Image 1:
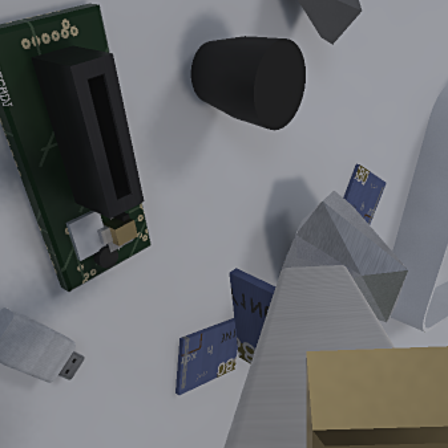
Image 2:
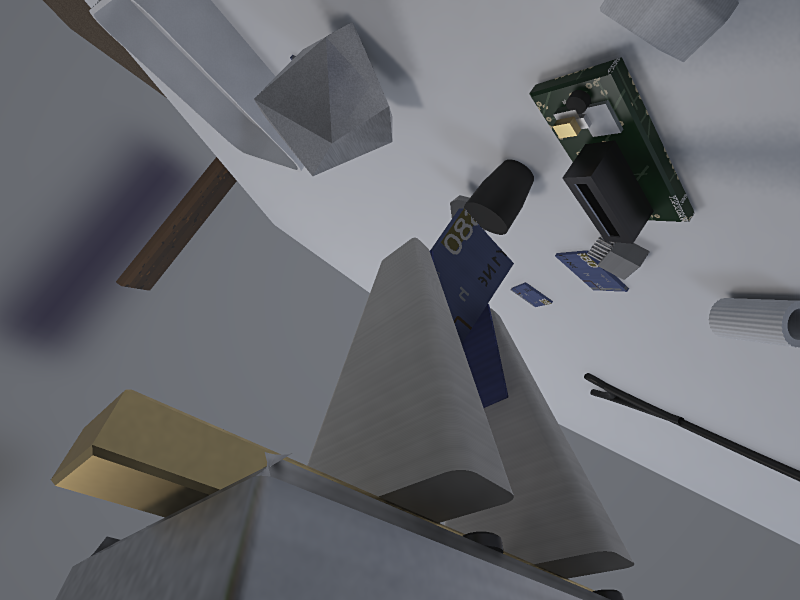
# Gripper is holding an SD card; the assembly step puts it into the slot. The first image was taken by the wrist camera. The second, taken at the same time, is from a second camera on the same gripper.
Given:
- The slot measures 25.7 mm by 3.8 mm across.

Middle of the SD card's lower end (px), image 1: (236, 315)
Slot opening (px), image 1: (111, 141)
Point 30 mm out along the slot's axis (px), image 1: (210, 174)
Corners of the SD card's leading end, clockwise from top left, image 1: (228, 272), (235, 267), (244, 352), (238, 356)
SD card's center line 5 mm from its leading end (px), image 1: (253, 323)
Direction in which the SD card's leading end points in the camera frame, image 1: [-0.74, -0.43, 0.53]
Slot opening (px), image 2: (598, 211)
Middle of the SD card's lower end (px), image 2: (488, 236)
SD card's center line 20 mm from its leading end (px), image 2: (448, 296)
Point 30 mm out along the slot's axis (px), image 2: (548, 286)
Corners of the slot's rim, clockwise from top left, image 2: (575, 184), (586, 184), (619, 237), (609, 236)
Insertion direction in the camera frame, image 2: [0.57, -0.81, 0.11]
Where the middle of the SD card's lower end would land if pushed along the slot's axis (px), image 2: (555, 140)
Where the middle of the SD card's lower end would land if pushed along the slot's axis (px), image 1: (137, 265)
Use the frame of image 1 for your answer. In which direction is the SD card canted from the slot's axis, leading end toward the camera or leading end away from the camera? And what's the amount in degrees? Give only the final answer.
Away, 1 degree
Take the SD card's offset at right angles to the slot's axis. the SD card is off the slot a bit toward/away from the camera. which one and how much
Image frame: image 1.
away, 19.8 mm
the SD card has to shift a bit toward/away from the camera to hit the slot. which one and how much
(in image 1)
toward, 19.8 mm
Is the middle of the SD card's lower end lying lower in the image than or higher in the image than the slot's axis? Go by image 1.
Lower
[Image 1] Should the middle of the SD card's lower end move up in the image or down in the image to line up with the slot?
Up
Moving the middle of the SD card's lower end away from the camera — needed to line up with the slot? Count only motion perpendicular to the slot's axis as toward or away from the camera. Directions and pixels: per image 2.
Yes
